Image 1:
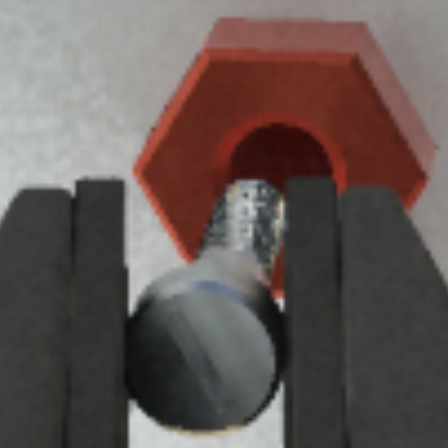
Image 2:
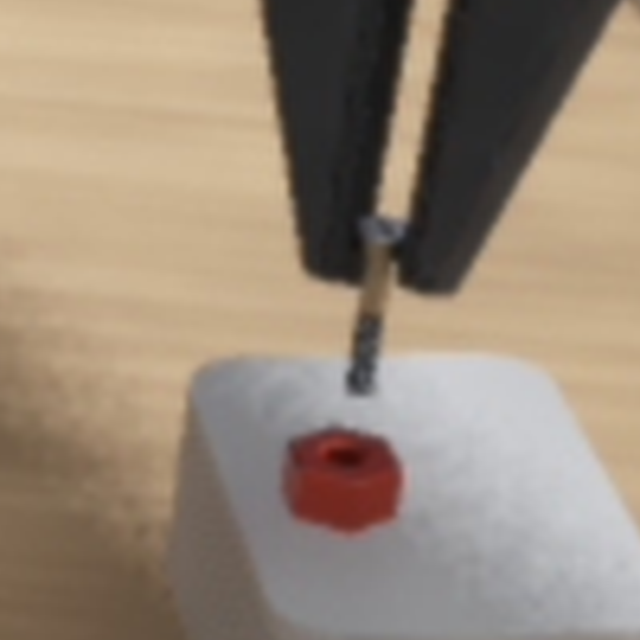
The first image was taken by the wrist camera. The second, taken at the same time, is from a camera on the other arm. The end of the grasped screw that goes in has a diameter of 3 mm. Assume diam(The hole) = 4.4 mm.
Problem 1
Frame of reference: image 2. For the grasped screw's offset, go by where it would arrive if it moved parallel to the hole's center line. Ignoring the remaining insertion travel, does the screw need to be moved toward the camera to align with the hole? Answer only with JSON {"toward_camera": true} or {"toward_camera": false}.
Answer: {"toward_camera": false}
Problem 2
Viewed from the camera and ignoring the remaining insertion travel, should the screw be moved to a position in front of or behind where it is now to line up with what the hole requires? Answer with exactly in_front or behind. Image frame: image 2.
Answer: behind
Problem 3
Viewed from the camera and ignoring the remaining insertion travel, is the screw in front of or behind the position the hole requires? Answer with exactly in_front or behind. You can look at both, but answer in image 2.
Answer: in_front
